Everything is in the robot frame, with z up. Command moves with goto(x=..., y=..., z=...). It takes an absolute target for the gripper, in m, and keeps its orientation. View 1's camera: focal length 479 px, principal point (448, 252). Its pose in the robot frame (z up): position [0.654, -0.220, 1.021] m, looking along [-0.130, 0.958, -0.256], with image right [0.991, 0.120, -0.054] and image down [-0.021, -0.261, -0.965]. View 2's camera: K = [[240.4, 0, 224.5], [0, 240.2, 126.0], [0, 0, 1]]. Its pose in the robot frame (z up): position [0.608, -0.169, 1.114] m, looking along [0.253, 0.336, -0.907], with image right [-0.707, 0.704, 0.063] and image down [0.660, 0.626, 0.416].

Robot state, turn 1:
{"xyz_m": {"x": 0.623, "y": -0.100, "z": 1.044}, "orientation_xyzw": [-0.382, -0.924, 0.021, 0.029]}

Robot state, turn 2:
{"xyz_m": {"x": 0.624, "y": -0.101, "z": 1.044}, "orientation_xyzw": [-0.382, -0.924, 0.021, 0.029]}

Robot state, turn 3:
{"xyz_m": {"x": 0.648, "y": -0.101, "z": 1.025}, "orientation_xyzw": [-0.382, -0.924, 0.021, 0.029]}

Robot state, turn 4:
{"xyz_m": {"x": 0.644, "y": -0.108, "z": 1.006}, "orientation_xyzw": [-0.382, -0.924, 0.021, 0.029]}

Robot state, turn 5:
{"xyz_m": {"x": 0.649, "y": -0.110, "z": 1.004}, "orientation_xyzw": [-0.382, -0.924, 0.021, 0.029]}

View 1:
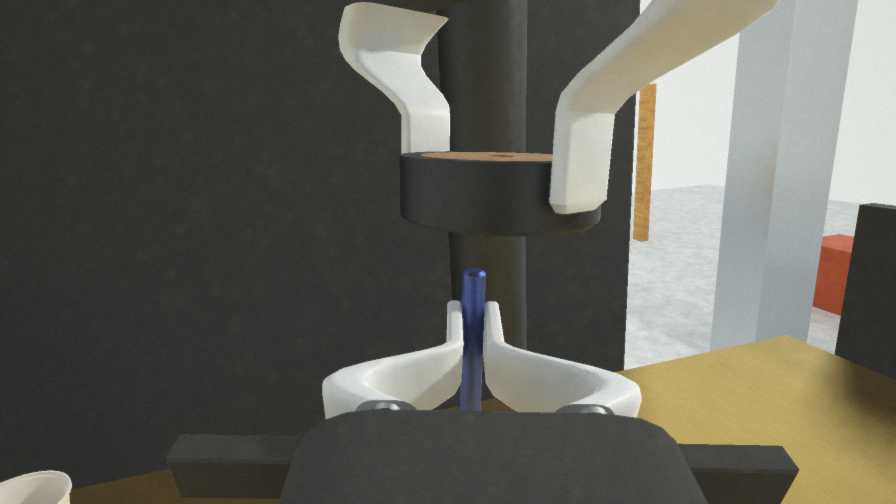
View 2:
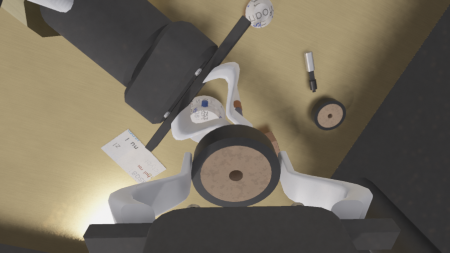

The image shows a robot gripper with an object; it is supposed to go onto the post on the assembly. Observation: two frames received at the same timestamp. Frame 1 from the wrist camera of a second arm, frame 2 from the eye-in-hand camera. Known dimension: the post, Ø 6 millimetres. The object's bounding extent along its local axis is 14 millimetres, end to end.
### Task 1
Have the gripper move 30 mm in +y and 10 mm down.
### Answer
goto(x=0.649, y=-0.080, z=0.994)
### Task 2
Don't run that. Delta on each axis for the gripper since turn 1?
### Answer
{"x": 0.026, "y": -0.010, "z": -0.040}
